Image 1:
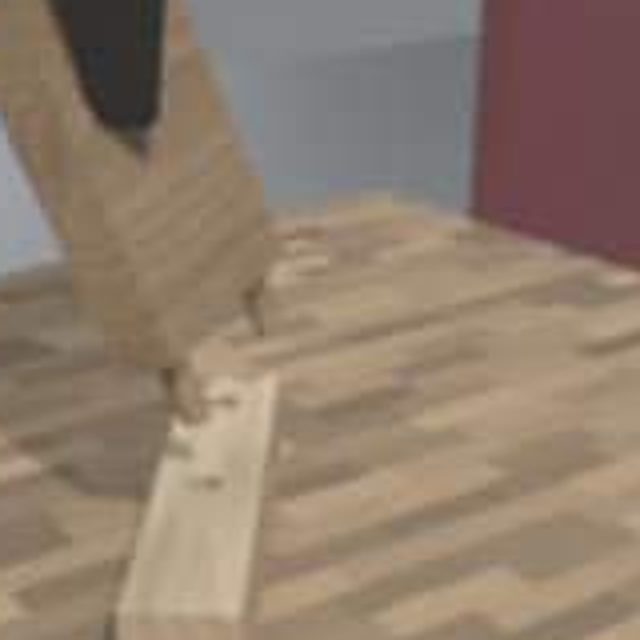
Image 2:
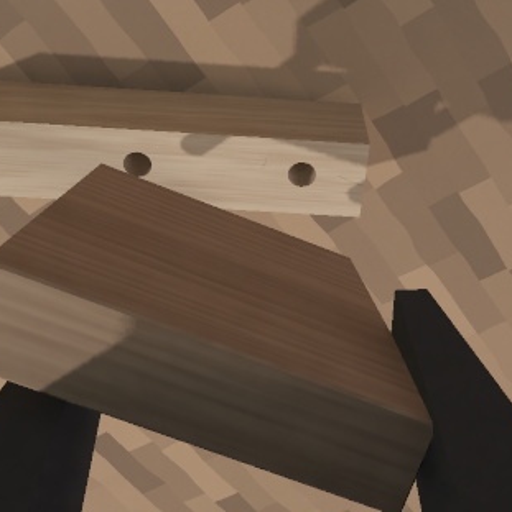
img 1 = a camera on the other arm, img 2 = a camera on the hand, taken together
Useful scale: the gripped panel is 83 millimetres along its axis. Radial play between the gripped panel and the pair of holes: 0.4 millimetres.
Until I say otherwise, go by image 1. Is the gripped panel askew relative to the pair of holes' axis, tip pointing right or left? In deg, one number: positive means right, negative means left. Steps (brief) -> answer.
Tip at [237, 374]
50 mm back along its center line: [134, 141]
If it were straight, that would be at [229, 122]
The difference has a component of 95.9 px left
At about 5.33 px/mm, that's 95.9 / 5.33 = 18.0 mm
Its tail end leans asin(18.0 / 50) = 21° that way, so its tip points right
Answer: 21
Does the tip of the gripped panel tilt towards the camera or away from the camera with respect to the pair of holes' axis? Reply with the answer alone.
Towards
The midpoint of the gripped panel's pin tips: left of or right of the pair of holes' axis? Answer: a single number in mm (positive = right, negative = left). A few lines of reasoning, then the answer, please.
Tip at [237, 374], pair of holes at [213, 440]
Gap along the axis ≈ 14.4 mm
Pushed straight in, it lands at [239, 438]
Its miss has a component of 26.3 px right
Scale that way ≈ 4.76 px/mm
Offset = 26.3 / 4.76 = 5.5 mm
Answer: 5.5
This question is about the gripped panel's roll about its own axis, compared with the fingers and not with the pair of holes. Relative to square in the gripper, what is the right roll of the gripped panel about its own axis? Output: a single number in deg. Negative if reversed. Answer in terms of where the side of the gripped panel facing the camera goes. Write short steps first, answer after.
Across its tip, its midline runs from [225, 377] to [250, 371]
Square in the fingers, that would run from [224, 380] to [251, 369]
So it's rolled about 23° left
Answer: -23
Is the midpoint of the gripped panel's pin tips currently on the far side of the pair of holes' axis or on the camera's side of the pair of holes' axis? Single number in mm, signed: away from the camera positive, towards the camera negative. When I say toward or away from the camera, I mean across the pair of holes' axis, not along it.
0.4
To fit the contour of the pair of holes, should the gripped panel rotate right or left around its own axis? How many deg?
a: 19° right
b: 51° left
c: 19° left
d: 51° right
a
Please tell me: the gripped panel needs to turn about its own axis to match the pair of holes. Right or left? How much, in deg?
19° right
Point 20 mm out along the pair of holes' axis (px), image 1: [209, 350]
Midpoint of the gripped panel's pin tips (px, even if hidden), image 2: [218, 222]
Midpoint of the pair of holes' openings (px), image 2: [219, 169]
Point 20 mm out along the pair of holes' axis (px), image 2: [212, 216]
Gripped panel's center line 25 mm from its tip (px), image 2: [215, 252]
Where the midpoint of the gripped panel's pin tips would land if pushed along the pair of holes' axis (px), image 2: [223, 188]
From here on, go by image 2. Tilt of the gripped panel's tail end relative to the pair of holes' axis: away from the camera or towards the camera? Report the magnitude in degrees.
22° towards
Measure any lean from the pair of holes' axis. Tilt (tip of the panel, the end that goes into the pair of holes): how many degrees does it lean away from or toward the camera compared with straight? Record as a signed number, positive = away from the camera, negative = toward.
22°
